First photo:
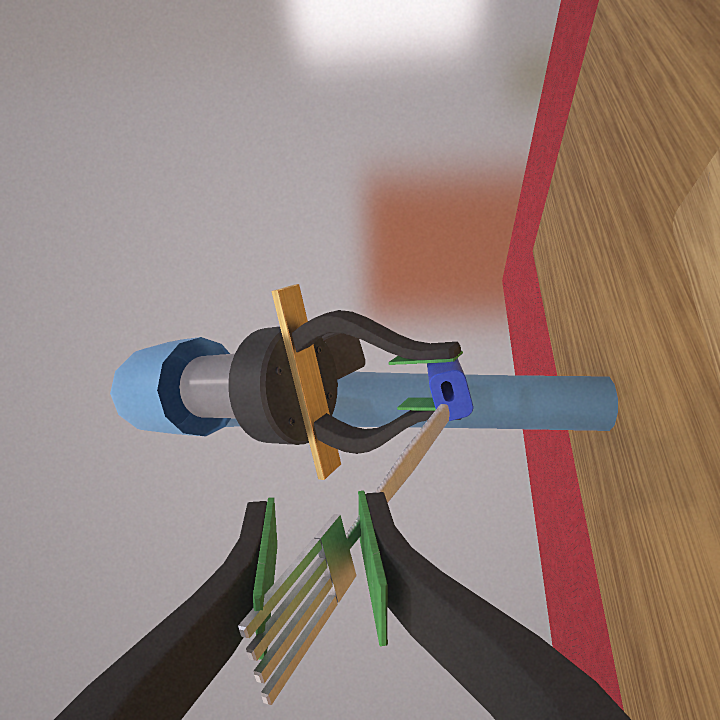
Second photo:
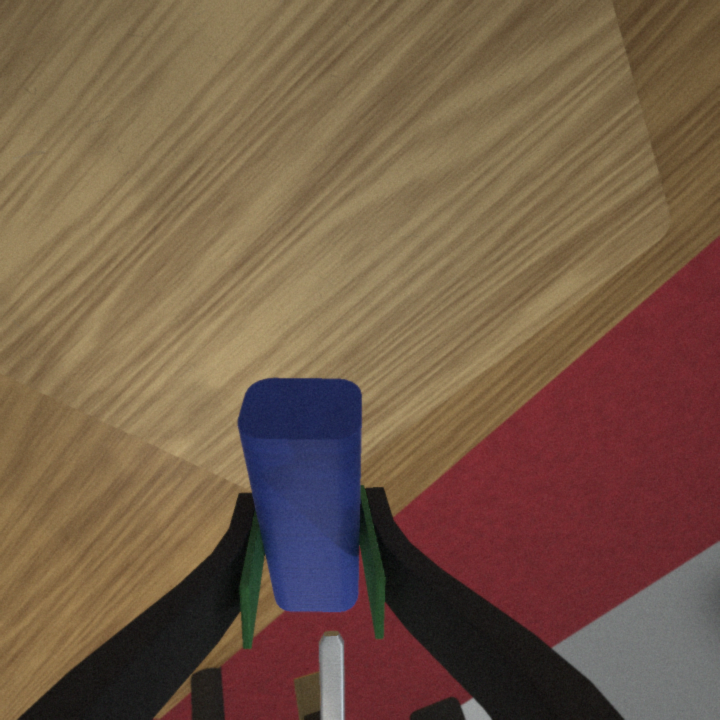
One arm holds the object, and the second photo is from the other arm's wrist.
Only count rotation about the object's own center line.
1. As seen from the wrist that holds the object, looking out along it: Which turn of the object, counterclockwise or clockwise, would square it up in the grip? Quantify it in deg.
13.9° clockwise

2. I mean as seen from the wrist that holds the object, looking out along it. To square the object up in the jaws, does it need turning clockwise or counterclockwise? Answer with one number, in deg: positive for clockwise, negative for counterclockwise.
13.9

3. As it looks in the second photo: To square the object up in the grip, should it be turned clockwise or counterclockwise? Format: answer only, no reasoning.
counterclockwise

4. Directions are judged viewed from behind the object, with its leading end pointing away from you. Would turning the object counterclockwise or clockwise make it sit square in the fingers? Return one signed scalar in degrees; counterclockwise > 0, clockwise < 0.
-13.9
